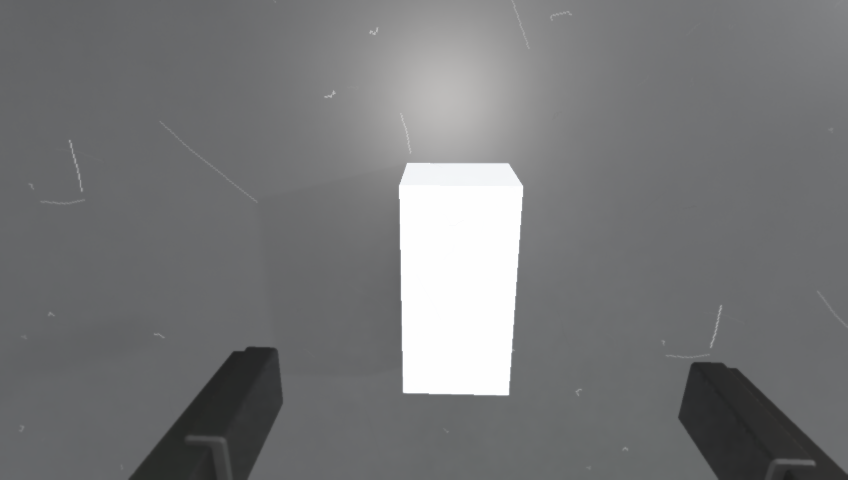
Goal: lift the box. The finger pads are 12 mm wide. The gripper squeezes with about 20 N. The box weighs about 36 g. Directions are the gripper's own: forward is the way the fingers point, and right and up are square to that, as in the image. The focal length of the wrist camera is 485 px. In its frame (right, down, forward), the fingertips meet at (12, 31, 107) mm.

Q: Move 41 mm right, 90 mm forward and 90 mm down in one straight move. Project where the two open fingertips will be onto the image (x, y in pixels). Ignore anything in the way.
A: (447, 424) and (642, 432)

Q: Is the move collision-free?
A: Yes.
